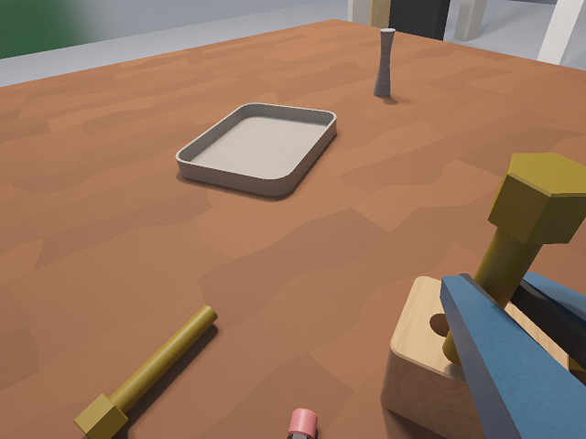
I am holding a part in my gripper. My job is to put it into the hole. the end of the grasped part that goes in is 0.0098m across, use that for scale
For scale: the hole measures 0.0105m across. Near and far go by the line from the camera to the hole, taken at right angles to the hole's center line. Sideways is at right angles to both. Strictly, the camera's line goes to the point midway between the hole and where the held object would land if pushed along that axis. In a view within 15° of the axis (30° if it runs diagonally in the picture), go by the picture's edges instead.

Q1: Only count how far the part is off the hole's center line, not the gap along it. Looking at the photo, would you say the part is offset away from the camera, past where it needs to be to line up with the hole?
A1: No

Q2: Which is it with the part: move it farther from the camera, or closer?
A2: Move it farther from the camera, 13 mm.

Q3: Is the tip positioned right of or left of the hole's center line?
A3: Right

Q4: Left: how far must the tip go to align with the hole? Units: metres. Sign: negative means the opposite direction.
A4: 0.007

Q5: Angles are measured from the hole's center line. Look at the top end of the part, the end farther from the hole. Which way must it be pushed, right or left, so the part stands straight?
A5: Left

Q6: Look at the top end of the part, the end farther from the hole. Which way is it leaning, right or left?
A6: Right
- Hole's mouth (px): (444, 325)
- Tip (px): (458, 351)
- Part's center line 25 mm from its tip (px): (482, 306)
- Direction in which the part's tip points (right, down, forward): [0.03, 0.76, 0.65]
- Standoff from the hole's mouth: 0.007 m
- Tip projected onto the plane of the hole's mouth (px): (453, 362)
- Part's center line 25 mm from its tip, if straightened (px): (478, 304)
